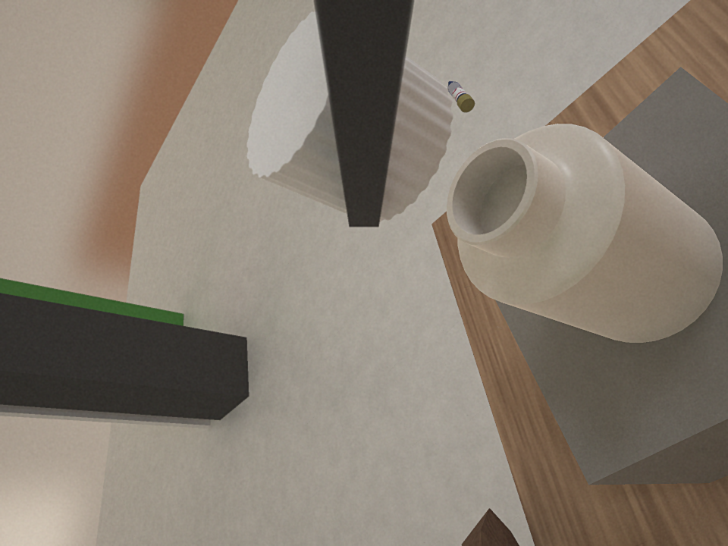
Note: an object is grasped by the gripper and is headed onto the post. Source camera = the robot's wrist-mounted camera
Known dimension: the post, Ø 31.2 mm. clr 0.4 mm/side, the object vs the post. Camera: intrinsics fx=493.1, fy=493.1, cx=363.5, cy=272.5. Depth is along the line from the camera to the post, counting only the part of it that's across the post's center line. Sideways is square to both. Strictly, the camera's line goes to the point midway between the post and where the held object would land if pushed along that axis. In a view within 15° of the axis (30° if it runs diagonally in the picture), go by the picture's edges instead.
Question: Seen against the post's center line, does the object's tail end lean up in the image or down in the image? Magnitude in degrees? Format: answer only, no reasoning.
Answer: 1° up
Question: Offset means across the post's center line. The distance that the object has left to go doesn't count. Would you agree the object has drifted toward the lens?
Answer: No
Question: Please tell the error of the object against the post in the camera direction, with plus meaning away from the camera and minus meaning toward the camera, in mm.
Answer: +1.9 mm
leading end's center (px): [394, 149]
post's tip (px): [486, 190]
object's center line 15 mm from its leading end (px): [345, 123]
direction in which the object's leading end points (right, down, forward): [0.77, 0.26, 0.58]
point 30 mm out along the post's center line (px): [408, 149]
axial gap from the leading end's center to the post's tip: 32.4 mm
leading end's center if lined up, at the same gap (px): [401, 145]
